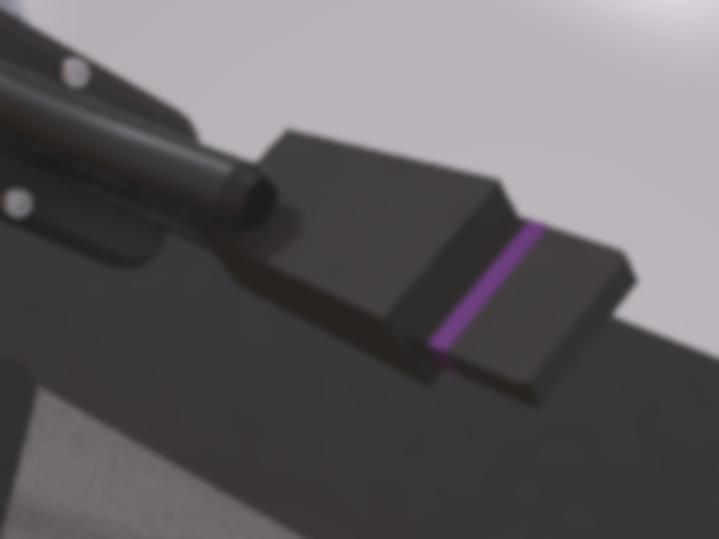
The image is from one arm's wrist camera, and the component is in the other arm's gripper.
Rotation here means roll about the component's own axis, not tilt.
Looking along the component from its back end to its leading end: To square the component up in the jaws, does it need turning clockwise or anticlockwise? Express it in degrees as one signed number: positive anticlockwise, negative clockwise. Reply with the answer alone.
-22
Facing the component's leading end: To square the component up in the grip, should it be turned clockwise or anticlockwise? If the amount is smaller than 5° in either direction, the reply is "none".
anticlockwise
